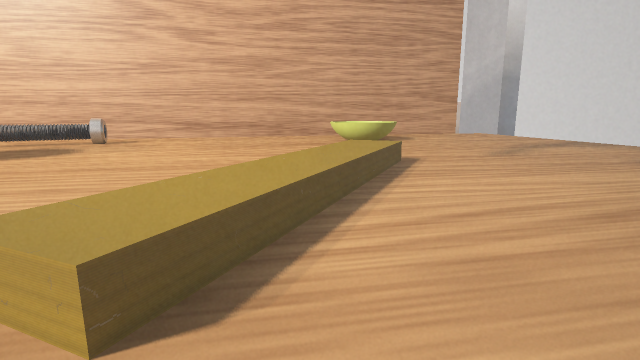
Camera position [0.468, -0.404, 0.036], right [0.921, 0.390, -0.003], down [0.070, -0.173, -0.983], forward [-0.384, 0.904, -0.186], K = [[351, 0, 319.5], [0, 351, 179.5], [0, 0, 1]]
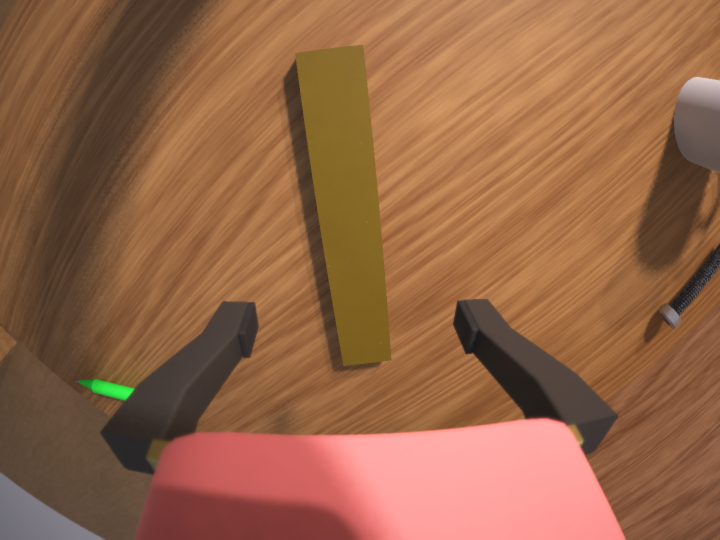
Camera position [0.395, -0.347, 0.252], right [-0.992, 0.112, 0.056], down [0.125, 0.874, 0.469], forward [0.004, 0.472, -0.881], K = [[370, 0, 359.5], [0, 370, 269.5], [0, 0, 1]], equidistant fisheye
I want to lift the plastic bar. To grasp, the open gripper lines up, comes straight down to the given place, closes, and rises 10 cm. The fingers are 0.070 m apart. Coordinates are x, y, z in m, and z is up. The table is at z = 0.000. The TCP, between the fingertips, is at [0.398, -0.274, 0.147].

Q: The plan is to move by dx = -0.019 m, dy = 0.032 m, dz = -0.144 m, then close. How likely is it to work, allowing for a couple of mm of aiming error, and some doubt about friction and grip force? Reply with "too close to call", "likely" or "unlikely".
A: unlikely

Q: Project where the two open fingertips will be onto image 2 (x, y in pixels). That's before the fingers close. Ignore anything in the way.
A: [330, 233] and [425, 233]
